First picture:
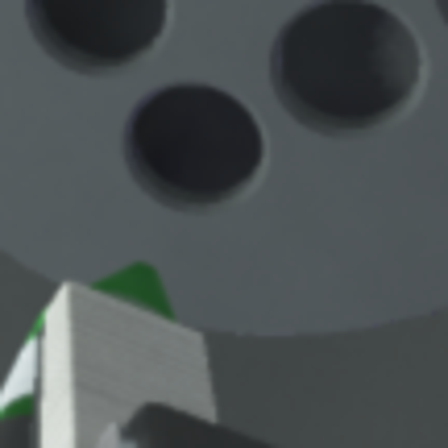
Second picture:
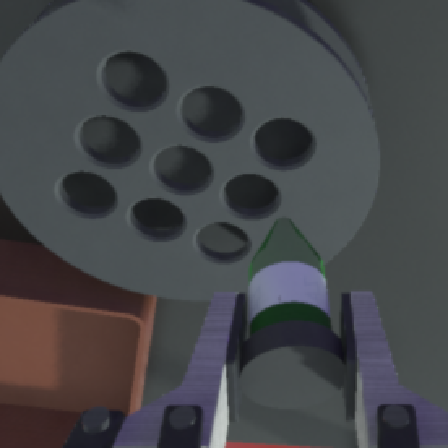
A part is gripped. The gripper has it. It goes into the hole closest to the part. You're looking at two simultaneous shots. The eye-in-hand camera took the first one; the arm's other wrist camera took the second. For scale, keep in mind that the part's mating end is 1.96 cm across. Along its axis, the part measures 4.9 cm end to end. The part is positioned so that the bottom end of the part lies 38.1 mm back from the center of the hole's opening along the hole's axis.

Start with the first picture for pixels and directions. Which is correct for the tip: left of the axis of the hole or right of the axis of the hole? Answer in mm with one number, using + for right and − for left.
-0.9
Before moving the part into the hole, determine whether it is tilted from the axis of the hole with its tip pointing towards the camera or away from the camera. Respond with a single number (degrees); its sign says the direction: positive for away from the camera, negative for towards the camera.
-4
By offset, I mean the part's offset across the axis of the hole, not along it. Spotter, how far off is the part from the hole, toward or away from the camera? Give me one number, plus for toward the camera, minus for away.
-0.9 mm
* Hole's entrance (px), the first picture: (195, 148)
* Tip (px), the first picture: (142, 277)
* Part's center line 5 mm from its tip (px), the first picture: (133, 299)
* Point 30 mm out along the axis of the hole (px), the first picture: (161, 244)
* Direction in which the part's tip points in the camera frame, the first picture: [0.27, -0.45, 0.85]
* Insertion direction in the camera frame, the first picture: [0.24, -0.40, 0.88]
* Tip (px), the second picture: (283, 223)
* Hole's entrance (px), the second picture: (283, 144)
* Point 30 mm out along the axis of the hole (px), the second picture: (280, 202)
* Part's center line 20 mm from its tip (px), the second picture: (286, 276)
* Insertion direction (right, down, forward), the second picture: [-0.01, -0.57, 0.82]
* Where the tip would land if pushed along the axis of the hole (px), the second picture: (286, 146)
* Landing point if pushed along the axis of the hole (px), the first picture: (188, 151)
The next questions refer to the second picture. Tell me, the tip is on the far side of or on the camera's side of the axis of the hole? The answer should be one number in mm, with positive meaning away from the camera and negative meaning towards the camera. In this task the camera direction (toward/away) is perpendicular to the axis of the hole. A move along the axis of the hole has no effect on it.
0.6
